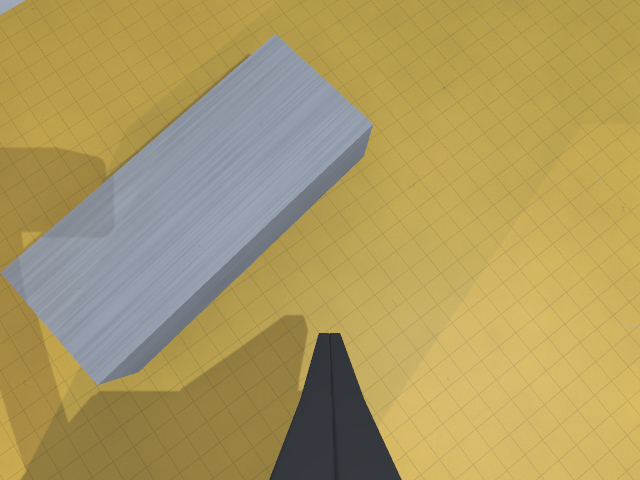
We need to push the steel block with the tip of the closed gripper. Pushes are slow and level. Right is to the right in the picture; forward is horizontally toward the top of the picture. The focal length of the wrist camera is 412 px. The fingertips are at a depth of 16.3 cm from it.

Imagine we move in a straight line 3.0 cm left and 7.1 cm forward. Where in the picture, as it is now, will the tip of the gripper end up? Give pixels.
(257, 166)

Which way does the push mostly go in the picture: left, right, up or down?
up

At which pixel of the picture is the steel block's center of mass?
(205, 206)

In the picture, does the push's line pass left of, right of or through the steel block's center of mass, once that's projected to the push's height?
Right of it

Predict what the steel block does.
It slides, and turns counterclockwise by about 20° (seen from above).
